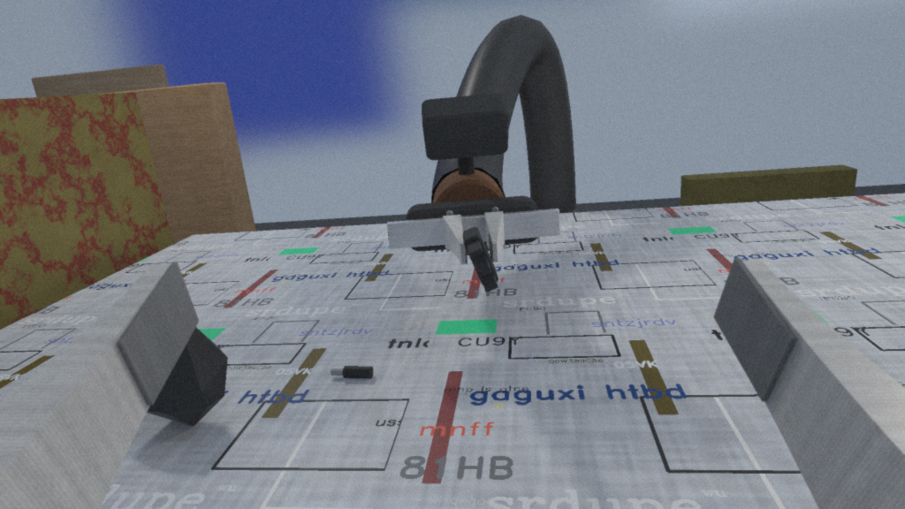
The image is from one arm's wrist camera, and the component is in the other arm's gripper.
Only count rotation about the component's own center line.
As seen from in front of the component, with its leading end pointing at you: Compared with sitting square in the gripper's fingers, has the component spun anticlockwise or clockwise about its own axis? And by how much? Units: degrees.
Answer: 19° anticlockwise
